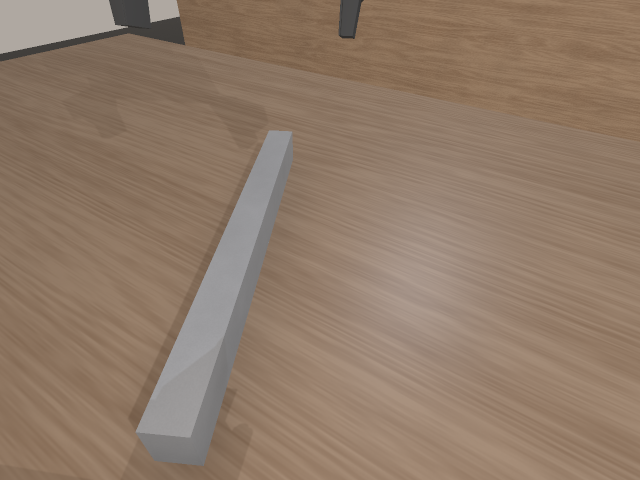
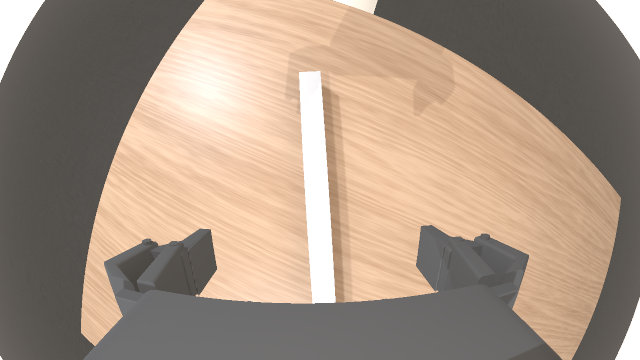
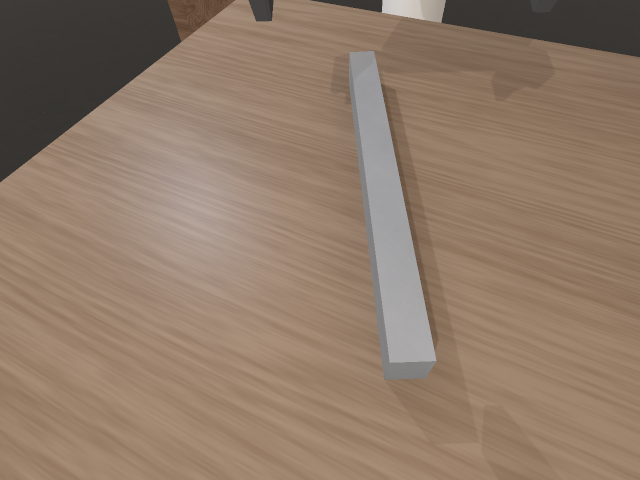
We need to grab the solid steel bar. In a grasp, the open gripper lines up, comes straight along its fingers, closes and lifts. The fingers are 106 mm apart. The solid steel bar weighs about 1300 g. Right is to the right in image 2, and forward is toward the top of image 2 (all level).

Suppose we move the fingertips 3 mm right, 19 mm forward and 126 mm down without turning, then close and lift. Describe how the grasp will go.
It's held firmly, and lifts cleanly.

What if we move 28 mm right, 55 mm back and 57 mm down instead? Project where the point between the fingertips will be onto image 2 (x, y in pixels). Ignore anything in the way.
[353, 307]

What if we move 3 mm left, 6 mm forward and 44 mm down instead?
[312, 230]
